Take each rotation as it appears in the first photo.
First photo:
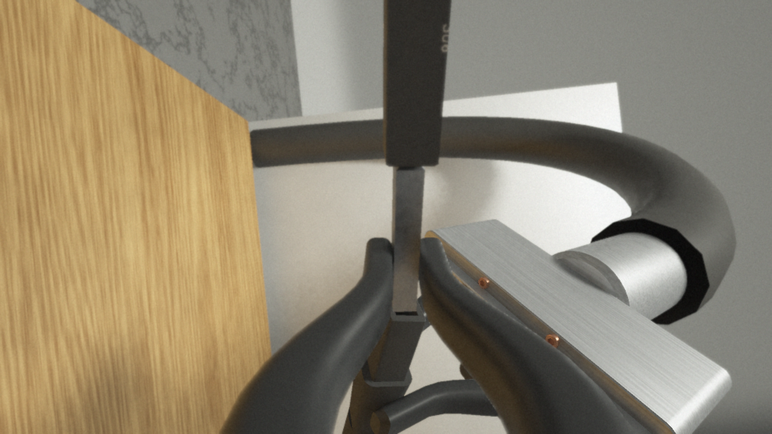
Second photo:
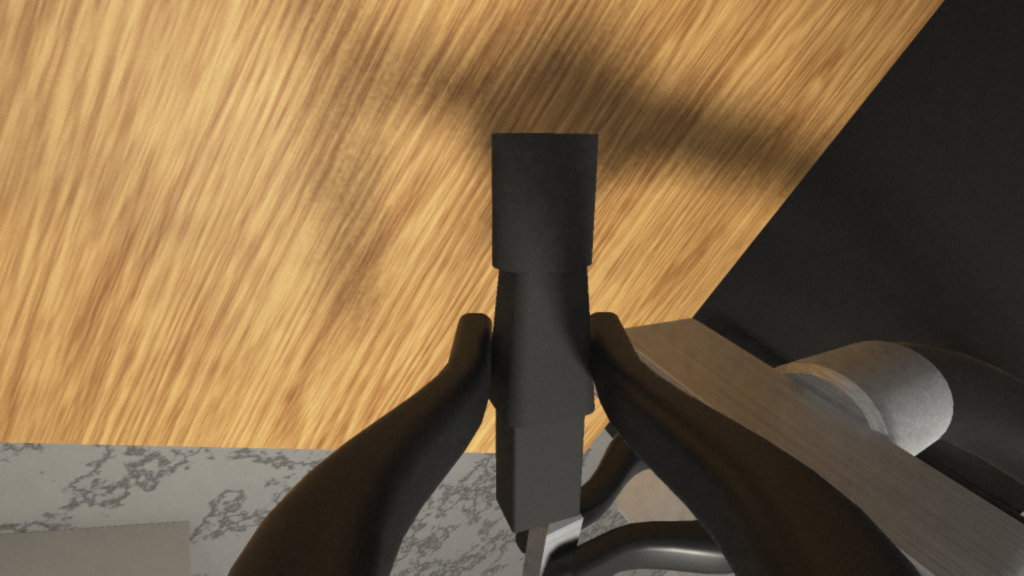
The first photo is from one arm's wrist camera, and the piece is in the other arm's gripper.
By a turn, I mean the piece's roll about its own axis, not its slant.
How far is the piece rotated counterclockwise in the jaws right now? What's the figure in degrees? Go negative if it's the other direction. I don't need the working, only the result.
-21
